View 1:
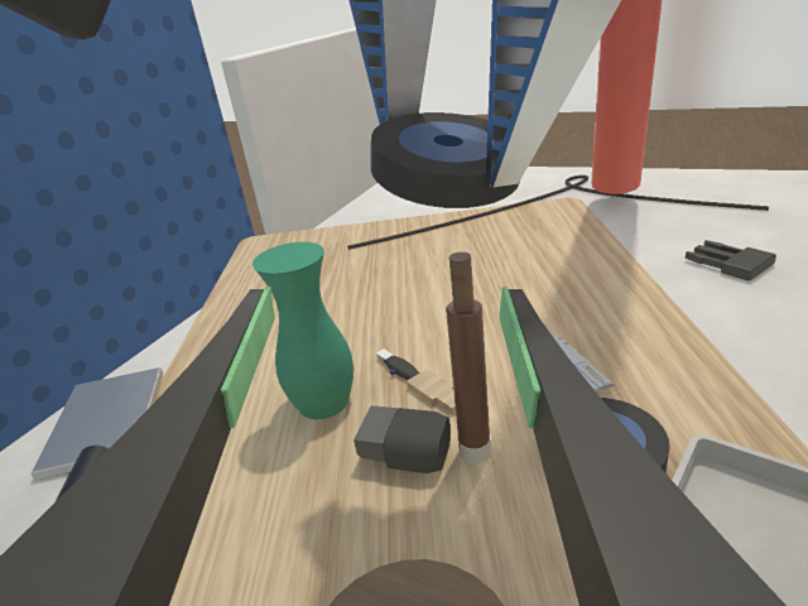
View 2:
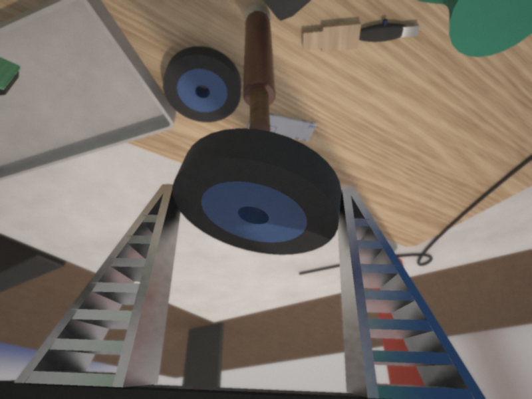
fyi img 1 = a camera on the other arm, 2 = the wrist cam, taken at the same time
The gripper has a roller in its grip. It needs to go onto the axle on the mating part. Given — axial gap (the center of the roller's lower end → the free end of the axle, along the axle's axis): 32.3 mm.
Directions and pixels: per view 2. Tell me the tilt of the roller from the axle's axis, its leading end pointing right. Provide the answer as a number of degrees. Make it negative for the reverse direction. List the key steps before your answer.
Leading end at (261, 186)
10 mm back along its center line: (254, 212)
If it were straight, that would be at (261, 211)
The difference has a component of 7.5 px left
At about 3.32 px/mm, that's 7.5 / 3.32 = 2.3 mm
Its back end leans asin(2.3 / 10) = 13° that way, so its leading end points right
Answer: 13

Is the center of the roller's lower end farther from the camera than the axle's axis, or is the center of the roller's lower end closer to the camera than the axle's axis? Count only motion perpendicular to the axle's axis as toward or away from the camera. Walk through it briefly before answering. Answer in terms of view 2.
View 2: leading end at (261, 186), axle at (259, 128)
View 1: leading end at (445, 172), axle at (459, 256)
Let g be the gap along the axis, d the offset away from view 2's camera, and s the offset to the right in view 2
s ≈ 0.1 mm
In view 2 it looks 18.1 mm out along the axis: 0.64 g + 0.77 d = 18.1
In view 1 it looks 28.4 mm out along the axis: 0.9 g + 0.25 d + 0.34 s = 28.4
Solving: g = 32.5 mm, d = -3.5 mm
Answer: closer

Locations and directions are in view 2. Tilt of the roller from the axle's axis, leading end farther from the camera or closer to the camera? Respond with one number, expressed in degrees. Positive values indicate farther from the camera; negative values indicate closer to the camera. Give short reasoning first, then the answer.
Leading end at (261, 186)
10 mm back along its center line: (254, 212)
If it were straight, that would be at (261, 211)
The difference has a component of 1.0 px farther from the camera
At about 1.94 px/mm, that's 1.0 / 1.94 = 0.5 mm
Its back end leans asin(0.5 / 10) = 3° that way, so its leading end points closer to the camera
Answer: -3
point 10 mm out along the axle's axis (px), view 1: (458, 231)
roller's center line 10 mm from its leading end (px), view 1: (447, 144)
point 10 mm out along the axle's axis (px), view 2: (260, 146)
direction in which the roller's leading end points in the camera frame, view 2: [0.21, -0.80, 0.56]
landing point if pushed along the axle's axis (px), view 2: (260, 121)
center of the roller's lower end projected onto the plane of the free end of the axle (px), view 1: (452, 259)

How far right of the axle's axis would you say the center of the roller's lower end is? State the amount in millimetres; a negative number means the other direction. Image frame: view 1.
-2.8

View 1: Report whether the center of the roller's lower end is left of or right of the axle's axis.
left
